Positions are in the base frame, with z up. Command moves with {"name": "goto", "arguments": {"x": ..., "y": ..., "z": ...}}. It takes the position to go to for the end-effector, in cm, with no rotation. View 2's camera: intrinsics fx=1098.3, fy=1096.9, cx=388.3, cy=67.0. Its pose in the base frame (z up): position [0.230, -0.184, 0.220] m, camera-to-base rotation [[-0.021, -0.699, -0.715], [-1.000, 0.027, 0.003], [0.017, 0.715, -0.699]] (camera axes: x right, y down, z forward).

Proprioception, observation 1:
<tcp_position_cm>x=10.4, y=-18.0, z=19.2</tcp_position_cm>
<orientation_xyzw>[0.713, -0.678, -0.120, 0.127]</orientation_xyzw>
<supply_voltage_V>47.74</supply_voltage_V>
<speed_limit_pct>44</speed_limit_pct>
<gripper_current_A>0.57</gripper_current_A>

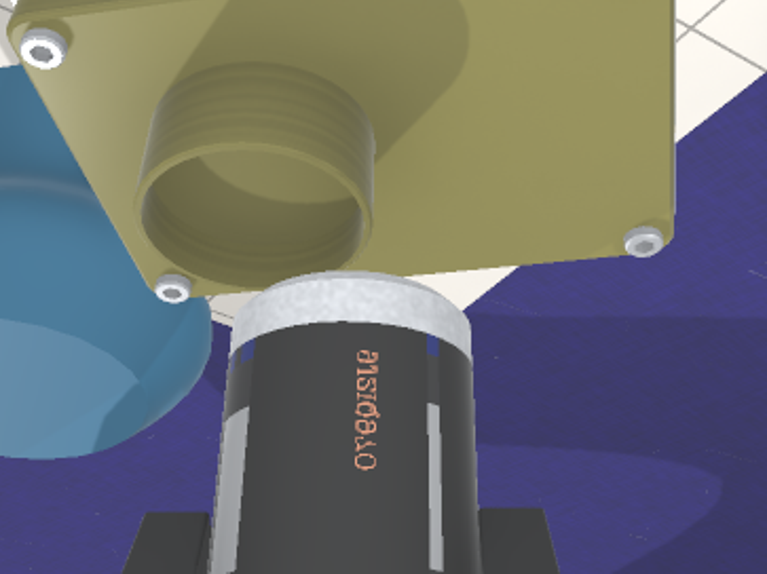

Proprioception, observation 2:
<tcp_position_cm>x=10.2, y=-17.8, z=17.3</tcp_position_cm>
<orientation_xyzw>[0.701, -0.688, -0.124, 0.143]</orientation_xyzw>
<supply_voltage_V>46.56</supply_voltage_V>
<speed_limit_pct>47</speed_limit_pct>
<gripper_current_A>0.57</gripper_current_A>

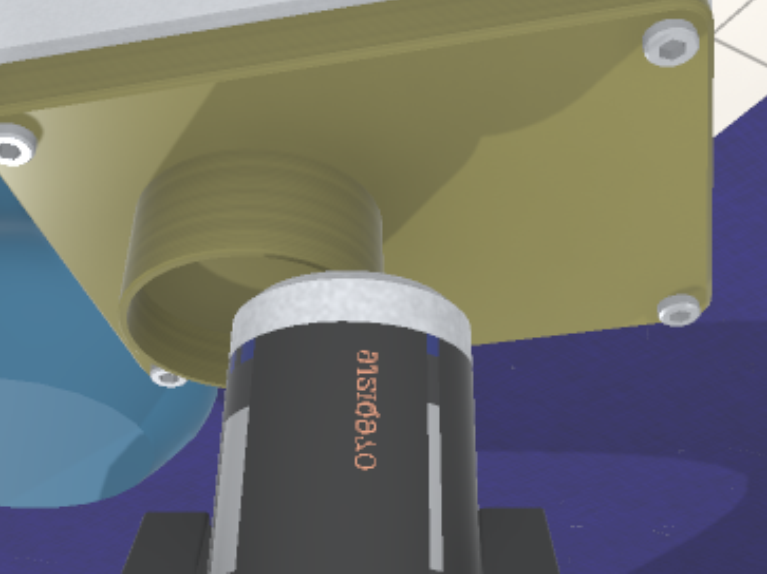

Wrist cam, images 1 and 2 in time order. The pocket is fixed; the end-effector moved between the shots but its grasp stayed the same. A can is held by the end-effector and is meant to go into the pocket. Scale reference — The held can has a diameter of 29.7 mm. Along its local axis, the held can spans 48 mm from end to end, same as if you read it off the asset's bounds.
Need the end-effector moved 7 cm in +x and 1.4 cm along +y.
{"name": "goto", "arguments": {"x": 17.2, "y": -16.4, "z": 17.3}}
